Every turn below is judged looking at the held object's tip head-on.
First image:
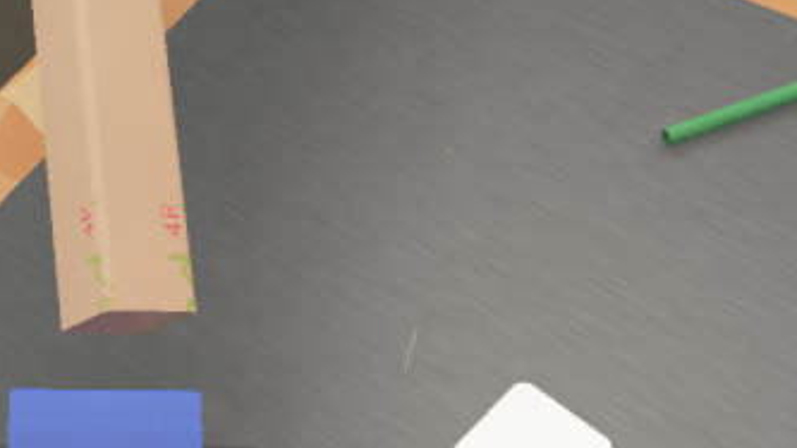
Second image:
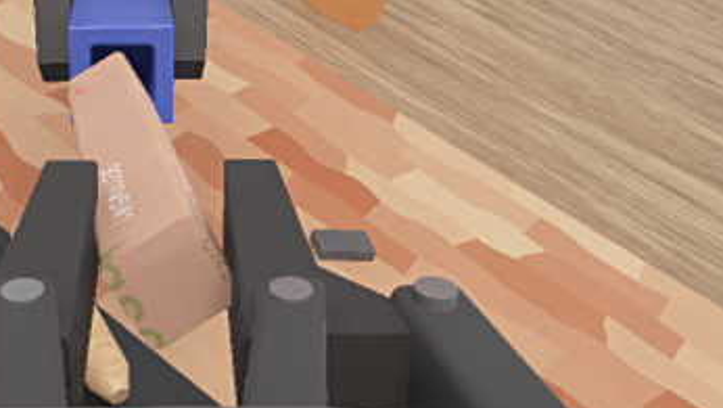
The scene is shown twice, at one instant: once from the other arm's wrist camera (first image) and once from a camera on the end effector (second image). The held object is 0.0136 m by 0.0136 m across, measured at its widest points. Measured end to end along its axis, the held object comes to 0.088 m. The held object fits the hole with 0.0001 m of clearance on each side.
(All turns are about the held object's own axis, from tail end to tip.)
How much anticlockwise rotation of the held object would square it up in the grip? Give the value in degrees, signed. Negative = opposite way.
+30
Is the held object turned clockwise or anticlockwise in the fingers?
Clockwise
